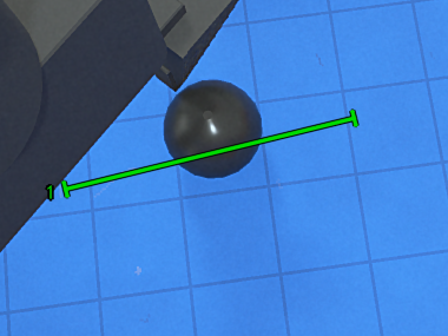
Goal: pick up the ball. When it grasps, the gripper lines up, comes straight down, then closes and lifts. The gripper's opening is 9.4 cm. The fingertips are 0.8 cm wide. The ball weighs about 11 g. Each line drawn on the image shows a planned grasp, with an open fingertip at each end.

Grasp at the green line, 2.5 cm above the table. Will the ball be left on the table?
Yes.
